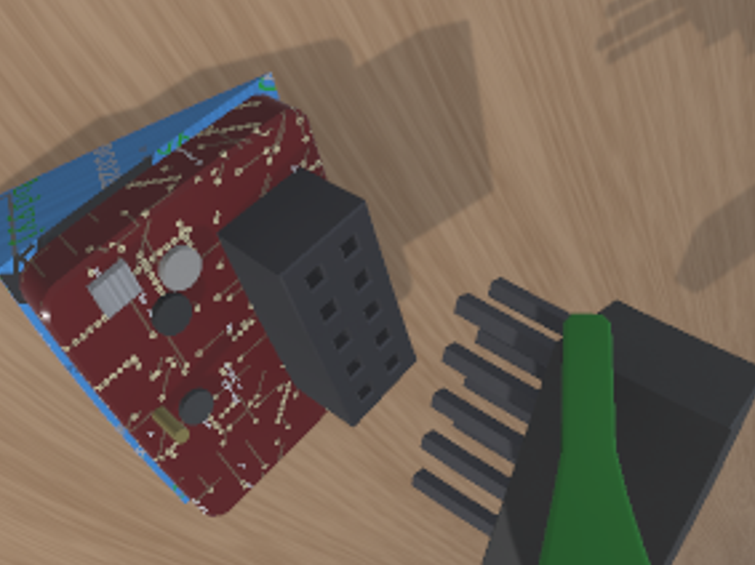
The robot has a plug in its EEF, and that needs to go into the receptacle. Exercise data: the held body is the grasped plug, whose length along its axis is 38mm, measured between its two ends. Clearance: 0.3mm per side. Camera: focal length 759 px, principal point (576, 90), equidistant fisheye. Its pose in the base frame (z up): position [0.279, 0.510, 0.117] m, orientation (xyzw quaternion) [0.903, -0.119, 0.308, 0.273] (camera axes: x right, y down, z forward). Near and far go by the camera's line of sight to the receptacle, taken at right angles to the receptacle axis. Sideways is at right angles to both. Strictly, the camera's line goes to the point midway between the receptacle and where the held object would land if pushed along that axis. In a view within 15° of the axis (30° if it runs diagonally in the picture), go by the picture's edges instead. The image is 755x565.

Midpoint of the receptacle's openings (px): (358, 325)
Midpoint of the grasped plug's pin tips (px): (453, 386)
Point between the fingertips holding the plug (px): (576, 427)
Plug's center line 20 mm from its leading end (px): (571, 455)
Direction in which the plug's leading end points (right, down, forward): [-0.85, -0.33, 0.41]
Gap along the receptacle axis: 26 mm
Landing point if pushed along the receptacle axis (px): (328, 311)
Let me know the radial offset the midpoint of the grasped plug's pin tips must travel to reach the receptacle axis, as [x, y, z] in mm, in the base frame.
[4.1, -8.4, -1.5]
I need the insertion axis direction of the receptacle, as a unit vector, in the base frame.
[-0.34, 0.00, -0.94]
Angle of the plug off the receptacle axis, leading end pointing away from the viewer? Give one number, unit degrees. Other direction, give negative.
-4
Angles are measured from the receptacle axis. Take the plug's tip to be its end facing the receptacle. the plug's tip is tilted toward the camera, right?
yes
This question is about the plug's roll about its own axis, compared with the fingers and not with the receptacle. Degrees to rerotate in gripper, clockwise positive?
-26°
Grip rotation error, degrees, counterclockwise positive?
-26°
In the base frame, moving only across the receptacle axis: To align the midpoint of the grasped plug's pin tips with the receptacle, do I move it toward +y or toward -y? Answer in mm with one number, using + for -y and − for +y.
+8
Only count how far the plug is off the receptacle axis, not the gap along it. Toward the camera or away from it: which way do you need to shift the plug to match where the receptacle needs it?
Away
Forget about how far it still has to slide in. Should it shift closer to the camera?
No
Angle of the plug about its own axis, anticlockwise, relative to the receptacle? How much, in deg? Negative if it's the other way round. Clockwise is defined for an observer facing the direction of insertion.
-29
